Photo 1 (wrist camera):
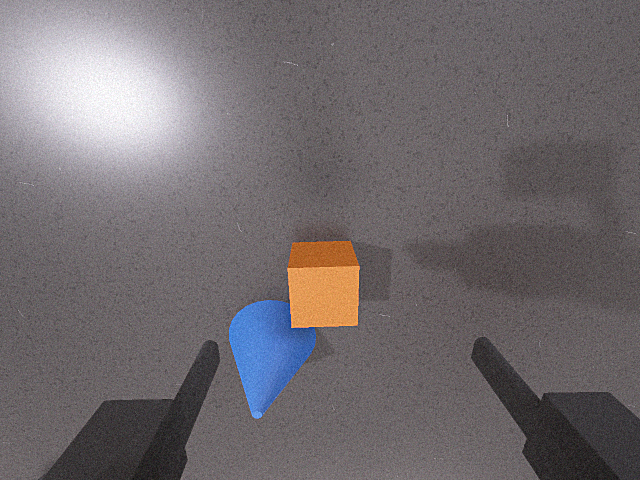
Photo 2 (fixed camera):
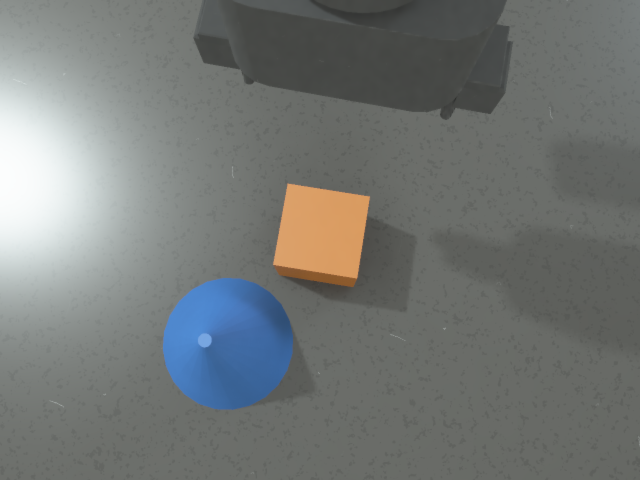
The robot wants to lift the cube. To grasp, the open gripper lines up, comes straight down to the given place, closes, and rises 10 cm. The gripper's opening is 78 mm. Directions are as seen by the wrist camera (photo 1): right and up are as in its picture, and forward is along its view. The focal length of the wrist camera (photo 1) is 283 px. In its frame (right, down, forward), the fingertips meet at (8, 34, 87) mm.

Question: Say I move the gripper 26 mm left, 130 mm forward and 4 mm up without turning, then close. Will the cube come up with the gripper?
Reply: No.

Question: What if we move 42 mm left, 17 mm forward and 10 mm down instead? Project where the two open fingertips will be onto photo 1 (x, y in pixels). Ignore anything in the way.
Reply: (121, 360) and (335, 357)

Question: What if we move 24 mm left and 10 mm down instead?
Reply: (141, 385) and (395, 381)
